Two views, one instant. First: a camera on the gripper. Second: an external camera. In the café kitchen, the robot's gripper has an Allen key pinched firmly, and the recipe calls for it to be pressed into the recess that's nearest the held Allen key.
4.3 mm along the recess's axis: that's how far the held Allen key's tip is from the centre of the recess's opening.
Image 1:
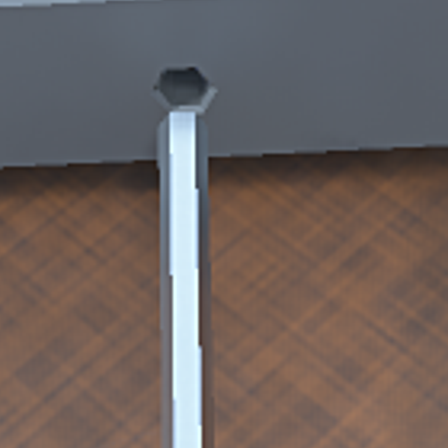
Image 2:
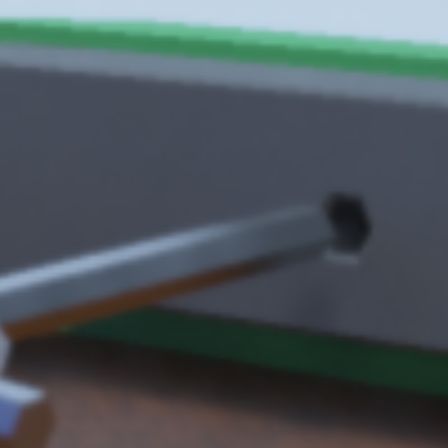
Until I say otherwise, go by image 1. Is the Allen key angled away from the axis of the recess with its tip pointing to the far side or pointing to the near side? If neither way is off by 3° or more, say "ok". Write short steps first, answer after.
If it were straight, the Allen key would be seen about 45° from end-on
It's seen about 51° from end-on
Its rear end leans 51 - 45 = 6° to the far side, so its tip points to the near side
Final answer: near side
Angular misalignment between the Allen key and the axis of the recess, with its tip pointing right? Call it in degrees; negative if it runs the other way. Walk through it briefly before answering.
Tip at (182, 123)
30 mm back along its center line: (187, 386)
If it were straight, that would be at (175, 368)
The difference has a component of 12.1 px right
At about 10.6 px/mm, that's 12.1 / 10.6 = 1.1 mm
Its rear end leans asin(1.1 / 30) = 2° that way, so its tip points left
Final answer: -2
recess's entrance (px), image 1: (183, 91)
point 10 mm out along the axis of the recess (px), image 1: (181, 165)
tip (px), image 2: (313, 230)
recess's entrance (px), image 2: (343, 227)
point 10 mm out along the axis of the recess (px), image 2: (273, 232)
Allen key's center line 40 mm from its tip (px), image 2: (10, 308)
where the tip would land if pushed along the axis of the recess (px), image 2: (343, 228)
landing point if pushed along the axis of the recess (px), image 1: (183, 92)
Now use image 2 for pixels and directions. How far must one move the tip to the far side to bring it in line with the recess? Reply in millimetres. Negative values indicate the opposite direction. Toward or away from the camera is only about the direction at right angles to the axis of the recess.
0.0
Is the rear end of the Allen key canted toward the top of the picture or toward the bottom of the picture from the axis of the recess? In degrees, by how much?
down, 6°
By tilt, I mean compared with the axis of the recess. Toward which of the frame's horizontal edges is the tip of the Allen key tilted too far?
Toward the top edge
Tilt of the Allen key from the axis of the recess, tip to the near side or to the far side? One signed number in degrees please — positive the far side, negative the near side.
0
